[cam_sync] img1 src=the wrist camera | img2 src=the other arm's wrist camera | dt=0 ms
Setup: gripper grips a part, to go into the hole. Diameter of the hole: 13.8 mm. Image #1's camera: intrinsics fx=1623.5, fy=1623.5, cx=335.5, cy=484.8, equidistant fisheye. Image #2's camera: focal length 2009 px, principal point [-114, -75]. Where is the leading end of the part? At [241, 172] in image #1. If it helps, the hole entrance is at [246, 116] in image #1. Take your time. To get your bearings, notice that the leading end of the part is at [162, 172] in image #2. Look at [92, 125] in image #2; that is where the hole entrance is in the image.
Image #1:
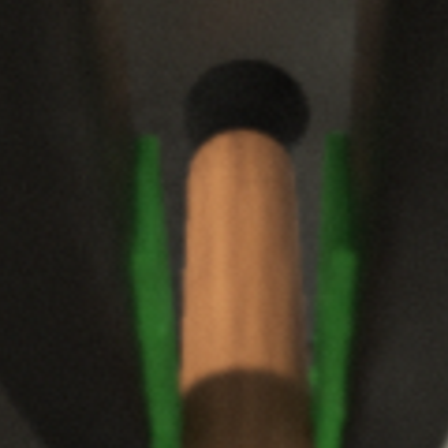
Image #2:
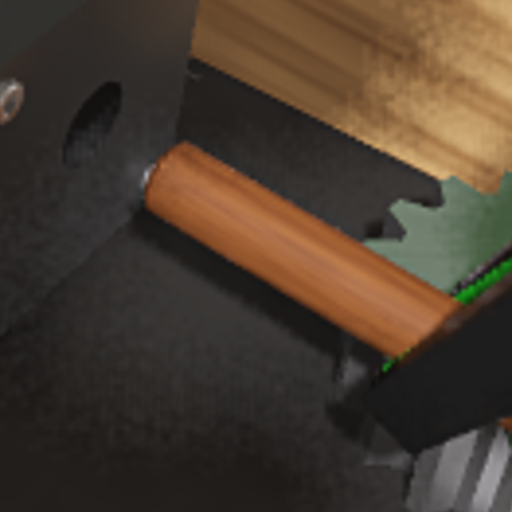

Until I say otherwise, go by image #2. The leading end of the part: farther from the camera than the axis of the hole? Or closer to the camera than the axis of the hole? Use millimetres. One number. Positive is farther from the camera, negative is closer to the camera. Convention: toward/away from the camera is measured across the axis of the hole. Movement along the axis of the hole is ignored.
0.0
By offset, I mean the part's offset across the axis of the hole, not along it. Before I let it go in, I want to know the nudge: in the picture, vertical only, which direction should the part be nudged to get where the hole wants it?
Up
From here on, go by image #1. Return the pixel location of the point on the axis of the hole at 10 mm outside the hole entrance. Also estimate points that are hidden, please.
[246, 158]
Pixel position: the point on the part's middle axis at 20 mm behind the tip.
[243, 274]
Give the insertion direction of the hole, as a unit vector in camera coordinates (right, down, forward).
[-0.06, -0.63, 0.78]
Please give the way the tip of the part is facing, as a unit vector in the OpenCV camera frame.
[-0.06, -0.63, 0.78]
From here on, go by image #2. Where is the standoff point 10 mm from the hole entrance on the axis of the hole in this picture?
[151, 160]
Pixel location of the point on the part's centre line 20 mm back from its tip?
[287, 247]
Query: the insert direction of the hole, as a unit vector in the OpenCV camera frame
[-0.75, -0.43, 0.50]
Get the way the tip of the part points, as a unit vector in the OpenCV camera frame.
[-0.75, -0.43, 0.50]
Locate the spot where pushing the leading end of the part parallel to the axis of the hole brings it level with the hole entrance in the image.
[89, 129]
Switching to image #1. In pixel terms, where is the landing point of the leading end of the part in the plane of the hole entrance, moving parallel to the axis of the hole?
[241, 120]
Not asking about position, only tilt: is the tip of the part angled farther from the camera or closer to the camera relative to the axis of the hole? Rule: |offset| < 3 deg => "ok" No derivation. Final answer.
ok
